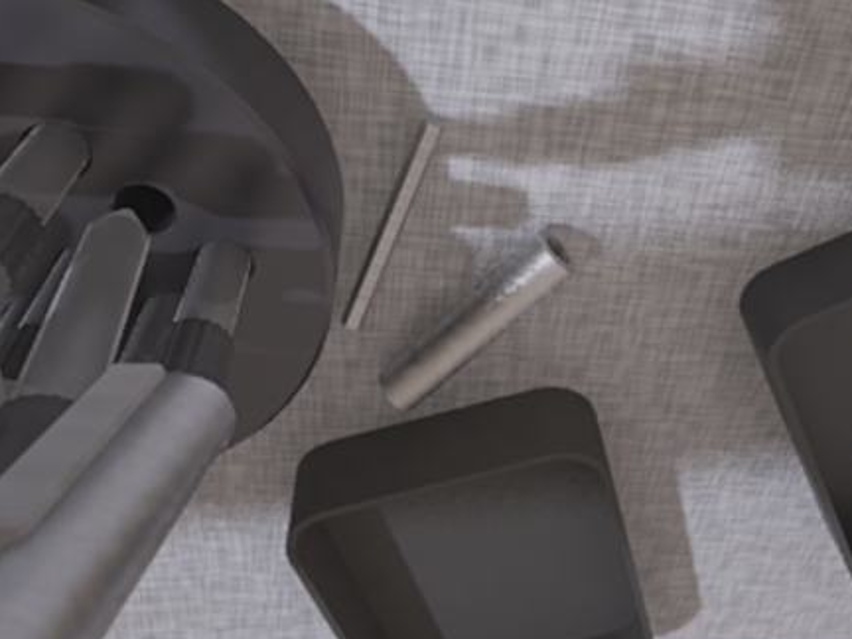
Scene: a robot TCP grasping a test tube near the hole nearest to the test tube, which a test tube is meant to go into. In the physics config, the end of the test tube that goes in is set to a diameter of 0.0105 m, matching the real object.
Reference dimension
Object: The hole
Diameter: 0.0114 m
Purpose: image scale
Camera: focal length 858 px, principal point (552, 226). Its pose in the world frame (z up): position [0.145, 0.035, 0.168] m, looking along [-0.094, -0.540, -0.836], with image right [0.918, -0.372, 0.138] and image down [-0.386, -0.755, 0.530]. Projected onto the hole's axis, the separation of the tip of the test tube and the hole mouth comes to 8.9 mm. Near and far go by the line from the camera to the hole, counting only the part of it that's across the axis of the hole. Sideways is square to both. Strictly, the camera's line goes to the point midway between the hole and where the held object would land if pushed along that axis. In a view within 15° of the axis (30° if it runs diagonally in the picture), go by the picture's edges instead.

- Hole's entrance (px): (144, 211)
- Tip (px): (126, 214)
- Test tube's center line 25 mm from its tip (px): (98, 289)
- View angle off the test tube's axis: 31°
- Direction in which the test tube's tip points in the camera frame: [-0.23, -0.49, 0.84]
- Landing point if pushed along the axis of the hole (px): (139, 191)
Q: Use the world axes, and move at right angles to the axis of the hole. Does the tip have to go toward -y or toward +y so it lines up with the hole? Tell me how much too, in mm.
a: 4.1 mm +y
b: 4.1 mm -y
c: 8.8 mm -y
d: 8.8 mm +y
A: b
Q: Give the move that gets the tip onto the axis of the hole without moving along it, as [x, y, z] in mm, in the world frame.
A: [-1.9, -4.1, 0.0]
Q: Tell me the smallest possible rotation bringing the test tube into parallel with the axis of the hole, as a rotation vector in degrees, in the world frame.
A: [0, -6, 0]
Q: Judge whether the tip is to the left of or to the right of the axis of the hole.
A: Left
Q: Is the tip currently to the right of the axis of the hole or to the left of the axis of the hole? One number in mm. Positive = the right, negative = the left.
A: -2.4
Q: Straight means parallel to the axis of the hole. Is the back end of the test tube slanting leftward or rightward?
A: It slants rightward.
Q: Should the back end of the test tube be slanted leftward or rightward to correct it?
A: It should be slanted leftward.
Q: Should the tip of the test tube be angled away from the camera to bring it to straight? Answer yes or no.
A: no
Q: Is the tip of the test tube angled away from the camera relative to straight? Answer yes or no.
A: yes
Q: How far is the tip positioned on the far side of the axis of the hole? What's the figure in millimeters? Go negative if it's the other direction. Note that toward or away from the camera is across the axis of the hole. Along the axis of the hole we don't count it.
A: -3.9
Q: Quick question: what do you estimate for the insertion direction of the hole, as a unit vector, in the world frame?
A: [0.00, 0.00, -1.00]
